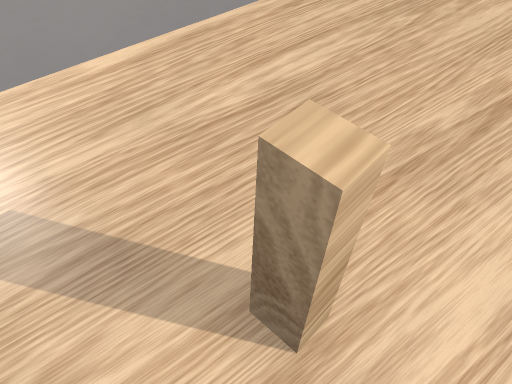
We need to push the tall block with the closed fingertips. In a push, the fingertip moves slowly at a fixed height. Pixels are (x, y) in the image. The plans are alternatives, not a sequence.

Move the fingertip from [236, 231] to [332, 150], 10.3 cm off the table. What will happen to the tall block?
It starts to tip over.

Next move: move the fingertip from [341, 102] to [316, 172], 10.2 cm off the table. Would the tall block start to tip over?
Yes
